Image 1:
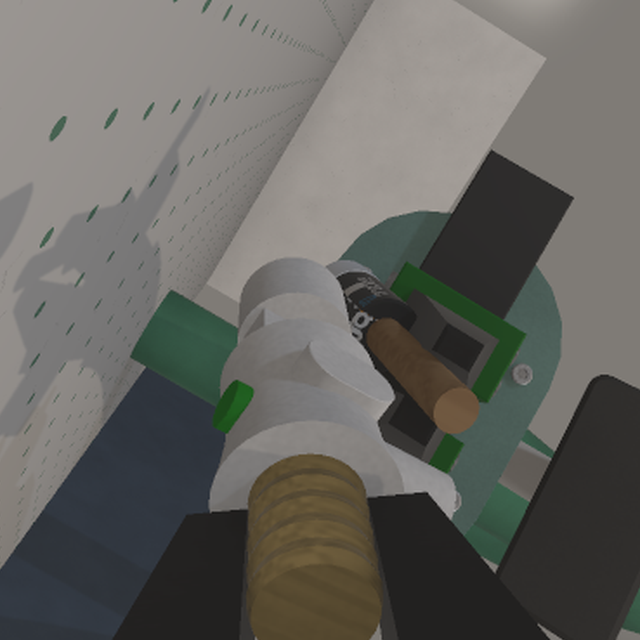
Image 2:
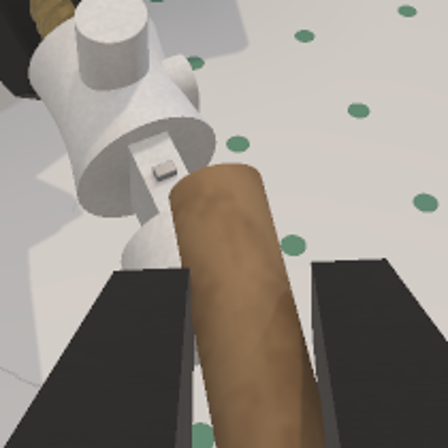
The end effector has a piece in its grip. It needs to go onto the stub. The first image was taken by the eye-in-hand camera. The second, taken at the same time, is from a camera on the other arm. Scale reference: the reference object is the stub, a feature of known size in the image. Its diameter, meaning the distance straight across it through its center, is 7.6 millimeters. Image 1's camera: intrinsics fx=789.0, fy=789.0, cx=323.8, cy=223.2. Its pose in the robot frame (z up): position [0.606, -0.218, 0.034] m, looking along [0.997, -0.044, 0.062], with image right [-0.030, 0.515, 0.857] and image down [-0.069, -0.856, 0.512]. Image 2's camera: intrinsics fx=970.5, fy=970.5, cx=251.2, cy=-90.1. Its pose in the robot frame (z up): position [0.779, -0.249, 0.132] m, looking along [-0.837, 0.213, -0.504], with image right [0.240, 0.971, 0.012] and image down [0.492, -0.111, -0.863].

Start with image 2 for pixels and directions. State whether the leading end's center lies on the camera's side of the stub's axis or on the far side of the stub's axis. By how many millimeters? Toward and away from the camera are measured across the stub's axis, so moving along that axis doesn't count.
Far side, 32.6 mm
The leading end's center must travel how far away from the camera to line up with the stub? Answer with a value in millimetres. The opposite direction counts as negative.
-32.6
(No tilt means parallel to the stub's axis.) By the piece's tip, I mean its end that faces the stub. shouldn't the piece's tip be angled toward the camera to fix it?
no
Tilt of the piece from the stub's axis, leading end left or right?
Right
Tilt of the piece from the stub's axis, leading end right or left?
Right
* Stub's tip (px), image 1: (456, 410)
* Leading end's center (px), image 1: (292, 304)
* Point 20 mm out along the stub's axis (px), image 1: (519, 476)
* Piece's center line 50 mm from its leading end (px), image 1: (313, 585)
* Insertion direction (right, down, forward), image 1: [-0.25, -0.20, 0.95]
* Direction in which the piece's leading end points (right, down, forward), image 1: [-0.07, -0.35, 0.93]
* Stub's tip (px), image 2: (215, 189)
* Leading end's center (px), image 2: (224, 326)
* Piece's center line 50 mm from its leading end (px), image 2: (71, 7)
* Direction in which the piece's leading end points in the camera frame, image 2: [0.44, 0.61, -0.66]
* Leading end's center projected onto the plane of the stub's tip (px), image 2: (227, 343)
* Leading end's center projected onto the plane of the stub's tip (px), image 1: (289, 300)
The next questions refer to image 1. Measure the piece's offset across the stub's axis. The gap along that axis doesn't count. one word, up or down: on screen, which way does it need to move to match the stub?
down
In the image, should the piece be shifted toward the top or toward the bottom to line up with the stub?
Toward the bottom
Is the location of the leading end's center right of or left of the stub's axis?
Left
